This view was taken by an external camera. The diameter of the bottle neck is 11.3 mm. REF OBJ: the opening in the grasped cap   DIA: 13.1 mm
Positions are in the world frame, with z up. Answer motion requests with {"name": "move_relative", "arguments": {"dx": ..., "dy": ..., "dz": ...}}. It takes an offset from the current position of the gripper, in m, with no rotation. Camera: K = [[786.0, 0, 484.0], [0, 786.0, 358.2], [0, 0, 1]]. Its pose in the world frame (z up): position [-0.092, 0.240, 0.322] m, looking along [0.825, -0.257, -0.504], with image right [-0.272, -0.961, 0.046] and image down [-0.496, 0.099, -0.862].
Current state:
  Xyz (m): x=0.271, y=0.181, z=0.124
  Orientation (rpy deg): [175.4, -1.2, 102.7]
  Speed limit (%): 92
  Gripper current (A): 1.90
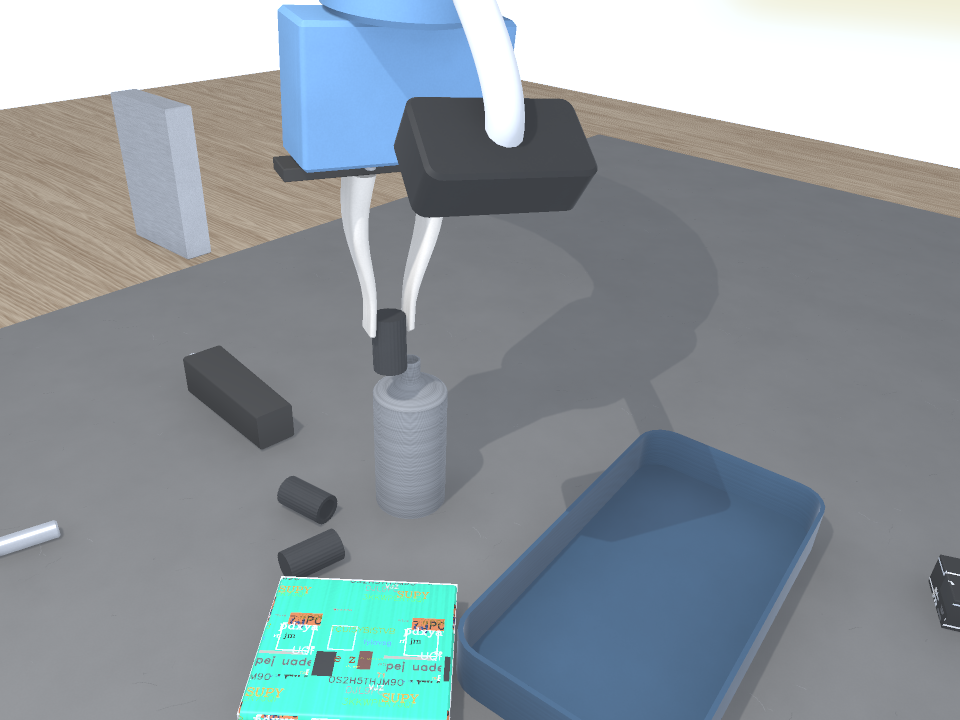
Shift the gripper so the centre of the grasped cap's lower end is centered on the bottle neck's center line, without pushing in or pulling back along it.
{"name": "move_relative", "arguments": {"dx": 0.013, "dy": -0.013, "dz": 0.000}}
